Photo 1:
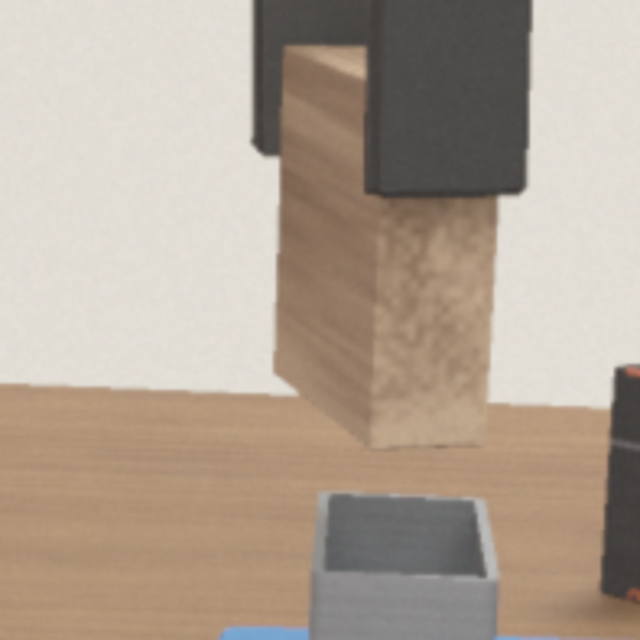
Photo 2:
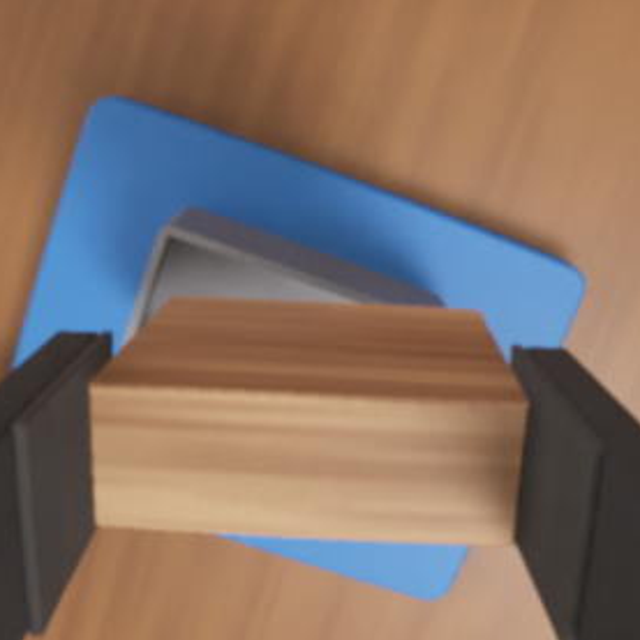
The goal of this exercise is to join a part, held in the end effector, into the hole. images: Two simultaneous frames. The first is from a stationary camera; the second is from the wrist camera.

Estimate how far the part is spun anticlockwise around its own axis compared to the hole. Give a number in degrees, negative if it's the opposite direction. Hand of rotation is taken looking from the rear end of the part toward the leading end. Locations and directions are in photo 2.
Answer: +18
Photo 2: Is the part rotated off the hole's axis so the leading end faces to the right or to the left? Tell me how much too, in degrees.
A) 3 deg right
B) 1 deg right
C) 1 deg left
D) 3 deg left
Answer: A
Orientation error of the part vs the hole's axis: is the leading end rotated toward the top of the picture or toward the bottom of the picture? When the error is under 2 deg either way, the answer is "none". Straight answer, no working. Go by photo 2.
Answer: none
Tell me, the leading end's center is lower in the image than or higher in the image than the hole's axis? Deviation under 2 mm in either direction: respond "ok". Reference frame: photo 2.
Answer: Higher
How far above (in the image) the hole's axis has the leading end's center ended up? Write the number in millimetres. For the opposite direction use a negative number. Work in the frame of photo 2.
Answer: +3.6
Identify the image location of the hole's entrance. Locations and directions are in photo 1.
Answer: (403, 533)
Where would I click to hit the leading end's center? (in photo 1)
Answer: (374, 409)
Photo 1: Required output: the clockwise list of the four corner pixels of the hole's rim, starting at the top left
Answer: (329, 493), (474, 499), (487, 577), (322, 570)
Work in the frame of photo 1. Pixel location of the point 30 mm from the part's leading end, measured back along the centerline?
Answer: (382, 224)
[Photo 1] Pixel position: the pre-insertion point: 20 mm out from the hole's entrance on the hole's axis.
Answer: (409, 410)
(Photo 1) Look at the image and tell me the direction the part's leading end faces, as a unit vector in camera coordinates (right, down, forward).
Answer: [-0.06, 0.96, 0.28]
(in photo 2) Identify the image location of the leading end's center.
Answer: (323, 354)
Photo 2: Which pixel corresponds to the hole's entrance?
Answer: (291, 345)
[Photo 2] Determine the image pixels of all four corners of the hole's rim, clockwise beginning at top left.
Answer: (167, 234), (455, 338), (408, 450), (128, 353)
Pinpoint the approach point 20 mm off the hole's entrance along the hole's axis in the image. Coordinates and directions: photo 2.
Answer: (289, 375)
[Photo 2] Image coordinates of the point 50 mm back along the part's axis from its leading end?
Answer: (306, 455)
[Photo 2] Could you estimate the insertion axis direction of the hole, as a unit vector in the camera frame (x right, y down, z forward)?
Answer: [-0.04, -0.31, 0.95]
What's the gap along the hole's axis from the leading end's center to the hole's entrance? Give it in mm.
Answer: 19.2 mm
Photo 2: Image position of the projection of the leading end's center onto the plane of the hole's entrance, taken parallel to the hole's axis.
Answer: (322, 327)
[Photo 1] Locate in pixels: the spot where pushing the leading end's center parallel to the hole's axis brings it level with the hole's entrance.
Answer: (369, 525)
